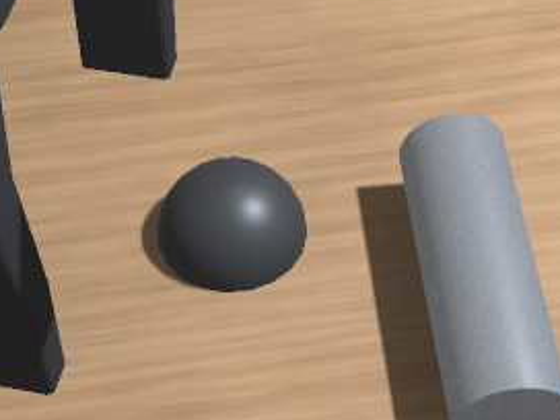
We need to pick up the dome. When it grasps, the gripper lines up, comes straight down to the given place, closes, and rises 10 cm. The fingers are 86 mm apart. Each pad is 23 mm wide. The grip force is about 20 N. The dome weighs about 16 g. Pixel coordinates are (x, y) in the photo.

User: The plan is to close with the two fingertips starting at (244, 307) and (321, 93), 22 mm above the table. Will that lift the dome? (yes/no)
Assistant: no
